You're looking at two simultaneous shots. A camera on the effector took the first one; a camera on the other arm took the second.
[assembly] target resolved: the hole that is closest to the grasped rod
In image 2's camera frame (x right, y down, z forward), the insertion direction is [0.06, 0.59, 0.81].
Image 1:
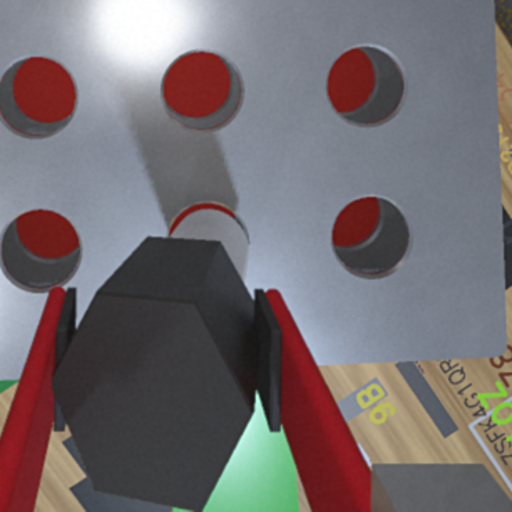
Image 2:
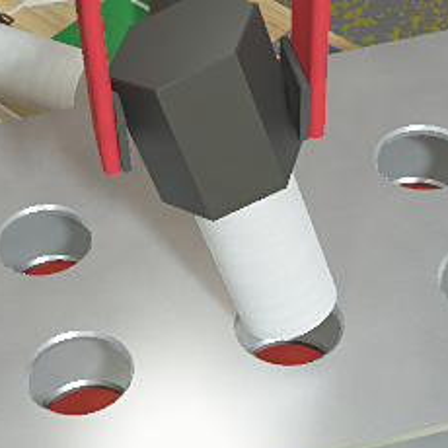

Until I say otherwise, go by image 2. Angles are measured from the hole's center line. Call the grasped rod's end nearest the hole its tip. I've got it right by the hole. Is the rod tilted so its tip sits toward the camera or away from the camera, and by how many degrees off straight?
Tip toward the camera, 4°
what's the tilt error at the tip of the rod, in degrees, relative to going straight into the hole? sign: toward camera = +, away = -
+4°
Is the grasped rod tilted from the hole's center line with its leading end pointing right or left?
right
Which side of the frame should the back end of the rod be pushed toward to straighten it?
Right
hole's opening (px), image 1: (207, 243)
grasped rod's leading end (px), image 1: (210, 250)
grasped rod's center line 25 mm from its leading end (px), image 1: (198, 276)
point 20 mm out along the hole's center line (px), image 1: (215, 272)
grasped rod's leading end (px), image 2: (289, 304)
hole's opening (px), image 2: (288, 324)
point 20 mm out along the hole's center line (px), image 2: (289, 272)
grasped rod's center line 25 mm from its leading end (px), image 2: (260, 236)
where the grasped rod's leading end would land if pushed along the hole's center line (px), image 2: (288, 321)
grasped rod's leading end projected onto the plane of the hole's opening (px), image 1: (207, 240)
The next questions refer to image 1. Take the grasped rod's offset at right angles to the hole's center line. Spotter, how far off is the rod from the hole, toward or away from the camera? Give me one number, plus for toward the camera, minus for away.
+0.9 mm
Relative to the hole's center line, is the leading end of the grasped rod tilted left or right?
right
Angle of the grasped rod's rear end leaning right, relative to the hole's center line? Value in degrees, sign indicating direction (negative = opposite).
-13
